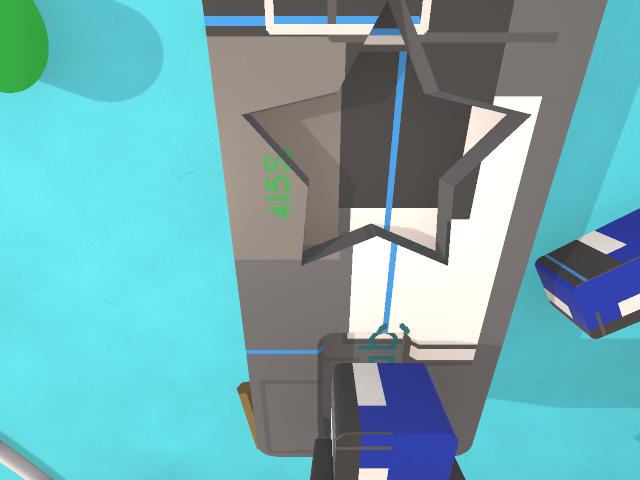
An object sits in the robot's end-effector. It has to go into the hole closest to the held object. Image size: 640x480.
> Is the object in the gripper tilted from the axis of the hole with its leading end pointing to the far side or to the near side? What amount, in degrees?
0°
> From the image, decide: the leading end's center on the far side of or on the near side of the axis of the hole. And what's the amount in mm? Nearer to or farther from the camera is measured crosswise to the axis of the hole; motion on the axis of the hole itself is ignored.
Near side, 1 mm
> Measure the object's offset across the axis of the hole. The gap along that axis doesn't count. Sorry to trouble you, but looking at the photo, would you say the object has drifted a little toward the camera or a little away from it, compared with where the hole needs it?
toward
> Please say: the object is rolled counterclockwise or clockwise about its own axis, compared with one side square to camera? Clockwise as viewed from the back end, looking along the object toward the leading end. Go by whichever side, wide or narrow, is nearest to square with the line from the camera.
Clockwise
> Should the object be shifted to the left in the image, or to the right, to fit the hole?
It should be shifted to the left.
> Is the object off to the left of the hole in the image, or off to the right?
It's off to the right.
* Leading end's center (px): [374, 424]
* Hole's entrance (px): [364, 395]
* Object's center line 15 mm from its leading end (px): [383, 474]
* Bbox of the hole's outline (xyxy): [322, 337, 414, 444]
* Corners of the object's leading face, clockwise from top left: [332, 362], [429, 362], [408, 474], [329, 474]
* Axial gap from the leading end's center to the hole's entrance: 12 mm
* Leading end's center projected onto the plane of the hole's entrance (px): [368, 392]
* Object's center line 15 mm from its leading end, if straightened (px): [383, 474]
